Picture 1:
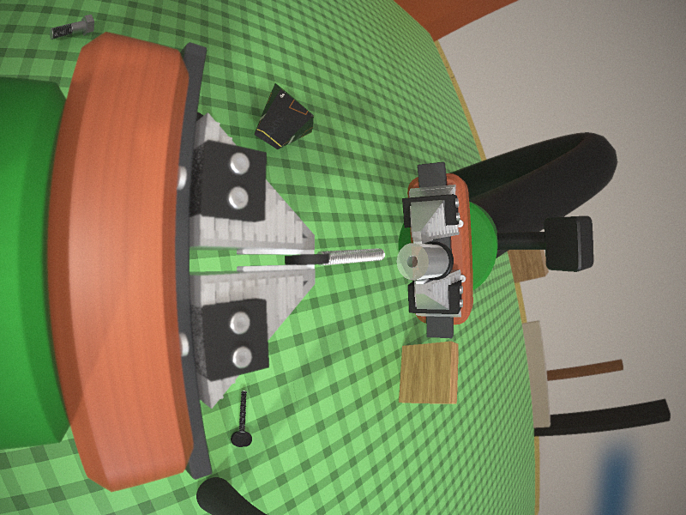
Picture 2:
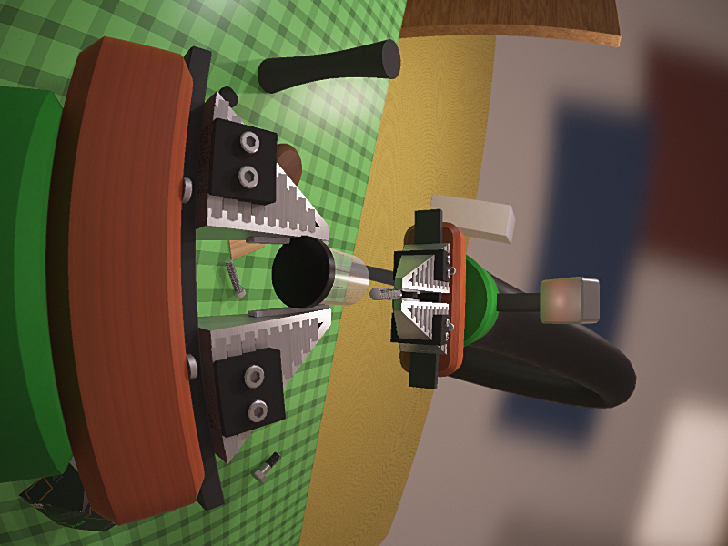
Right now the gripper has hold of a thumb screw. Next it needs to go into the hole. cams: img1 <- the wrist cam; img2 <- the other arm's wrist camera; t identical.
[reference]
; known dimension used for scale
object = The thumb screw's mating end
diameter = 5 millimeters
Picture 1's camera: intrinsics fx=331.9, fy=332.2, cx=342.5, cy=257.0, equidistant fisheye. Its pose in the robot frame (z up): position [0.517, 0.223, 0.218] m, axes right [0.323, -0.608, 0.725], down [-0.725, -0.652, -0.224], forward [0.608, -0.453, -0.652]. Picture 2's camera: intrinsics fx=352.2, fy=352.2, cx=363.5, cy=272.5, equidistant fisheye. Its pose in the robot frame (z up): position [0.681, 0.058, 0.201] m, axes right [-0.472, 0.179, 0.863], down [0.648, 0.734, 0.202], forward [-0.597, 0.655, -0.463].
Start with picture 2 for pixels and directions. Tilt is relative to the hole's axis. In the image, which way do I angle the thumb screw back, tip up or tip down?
Tip up
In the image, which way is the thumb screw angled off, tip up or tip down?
Tip down
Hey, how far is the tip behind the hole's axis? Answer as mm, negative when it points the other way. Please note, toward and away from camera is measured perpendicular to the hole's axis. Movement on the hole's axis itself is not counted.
+0.4
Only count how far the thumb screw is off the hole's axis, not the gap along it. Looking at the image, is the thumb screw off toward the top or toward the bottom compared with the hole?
It's off toward the bottom of the image.
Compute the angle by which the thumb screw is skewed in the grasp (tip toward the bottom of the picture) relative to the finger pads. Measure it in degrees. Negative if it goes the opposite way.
+2
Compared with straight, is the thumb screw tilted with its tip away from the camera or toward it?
It's tilted with its tip toward the camera.
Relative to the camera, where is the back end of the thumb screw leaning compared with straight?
Away from the camera
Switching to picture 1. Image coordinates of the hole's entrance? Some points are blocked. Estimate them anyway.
(412, 261)
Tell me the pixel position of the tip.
(380, 254)
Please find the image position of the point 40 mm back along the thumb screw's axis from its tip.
(297, 259)
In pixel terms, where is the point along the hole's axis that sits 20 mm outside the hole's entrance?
(387, 262)
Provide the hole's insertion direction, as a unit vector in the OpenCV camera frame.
[0.66, -0.01, 0.75]
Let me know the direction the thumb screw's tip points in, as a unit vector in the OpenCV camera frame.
[0.73, -0.05, 0.68]
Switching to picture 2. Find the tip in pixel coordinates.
(375, 293)
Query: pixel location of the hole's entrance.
(346, 280)
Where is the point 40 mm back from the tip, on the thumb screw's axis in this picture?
(402, 294)
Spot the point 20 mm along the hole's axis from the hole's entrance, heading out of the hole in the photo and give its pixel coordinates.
(372, 284)
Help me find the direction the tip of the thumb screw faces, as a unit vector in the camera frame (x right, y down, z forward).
[-0.37, -0.07, -0.93]
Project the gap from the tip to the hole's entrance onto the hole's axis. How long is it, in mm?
24.1 mm
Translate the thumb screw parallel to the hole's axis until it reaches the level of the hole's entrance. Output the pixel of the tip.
(343, 289)
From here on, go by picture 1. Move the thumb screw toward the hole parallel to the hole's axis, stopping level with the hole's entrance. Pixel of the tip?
(410, 254)
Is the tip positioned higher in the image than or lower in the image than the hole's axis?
higher
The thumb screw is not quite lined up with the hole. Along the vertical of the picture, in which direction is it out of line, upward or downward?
Upward
